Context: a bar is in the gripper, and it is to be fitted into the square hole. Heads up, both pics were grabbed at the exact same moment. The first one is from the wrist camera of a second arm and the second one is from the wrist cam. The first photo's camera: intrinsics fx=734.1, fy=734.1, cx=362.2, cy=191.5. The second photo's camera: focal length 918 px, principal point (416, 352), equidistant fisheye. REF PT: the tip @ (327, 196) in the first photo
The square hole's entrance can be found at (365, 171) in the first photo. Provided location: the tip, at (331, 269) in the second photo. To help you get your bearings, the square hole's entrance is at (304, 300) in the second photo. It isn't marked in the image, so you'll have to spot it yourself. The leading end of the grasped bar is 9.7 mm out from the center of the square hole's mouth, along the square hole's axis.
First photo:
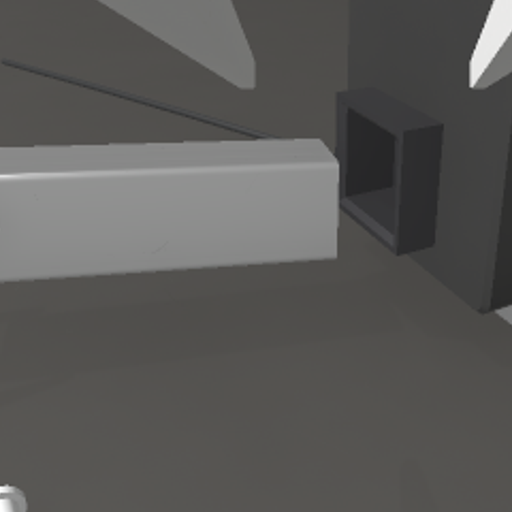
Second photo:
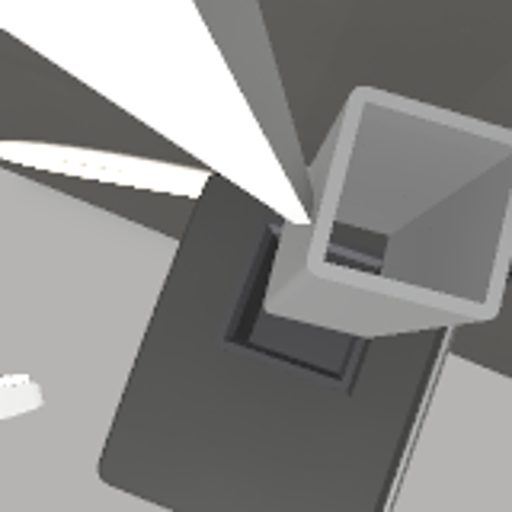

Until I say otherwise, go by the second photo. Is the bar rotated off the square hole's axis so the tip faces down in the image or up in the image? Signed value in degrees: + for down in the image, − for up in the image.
-7

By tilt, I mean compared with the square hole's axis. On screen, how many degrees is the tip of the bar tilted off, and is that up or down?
7°, up

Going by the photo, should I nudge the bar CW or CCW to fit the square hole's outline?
Nudge it 6° CW.

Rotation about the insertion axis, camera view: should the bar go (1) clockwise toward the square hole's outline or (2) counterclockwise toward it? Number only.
1

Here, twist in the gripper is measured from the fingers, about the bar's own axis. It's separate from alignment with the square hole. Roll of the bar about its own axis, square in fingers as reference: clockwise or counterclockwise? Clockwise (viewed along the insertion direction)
clockwise

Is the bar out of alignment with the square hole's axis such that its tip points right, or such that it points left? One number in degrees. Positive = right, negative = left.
-14

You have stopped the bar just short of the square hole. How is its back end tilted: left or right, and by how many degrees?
Right, 14°

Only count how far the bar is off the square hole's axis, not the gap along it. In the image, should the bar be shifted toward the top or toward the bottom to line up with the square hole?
Toward the bottom

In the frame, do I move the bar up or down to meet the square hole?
down
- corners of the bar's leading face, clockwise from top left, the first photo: (318, 136), (339, 162), (336, 261), (317, 225)
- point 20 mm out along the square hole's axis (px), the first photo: (305, 183)
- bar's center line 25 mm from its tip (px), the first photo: (244, 200)
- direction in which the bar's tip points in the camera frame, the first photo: [0.97, -0.05, 0.25]
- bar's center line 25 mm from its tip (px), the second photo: (346, 258)
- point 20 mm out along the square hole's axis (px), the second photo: (292, 285)
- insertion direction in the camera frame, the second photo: [0.02, 0.14, 0.99]
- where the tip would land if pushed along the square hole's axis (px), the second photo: (335, 277)
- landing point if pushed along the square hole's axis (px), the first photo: (355, 190)

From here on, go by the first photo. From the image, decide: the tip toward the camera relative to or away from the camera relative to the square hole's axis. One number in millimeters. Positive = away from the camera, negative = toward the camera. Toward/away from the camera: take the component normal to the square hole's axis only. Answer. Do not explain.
9.3

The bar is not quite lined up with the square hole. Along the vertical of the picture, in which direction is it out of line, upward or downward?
Downward
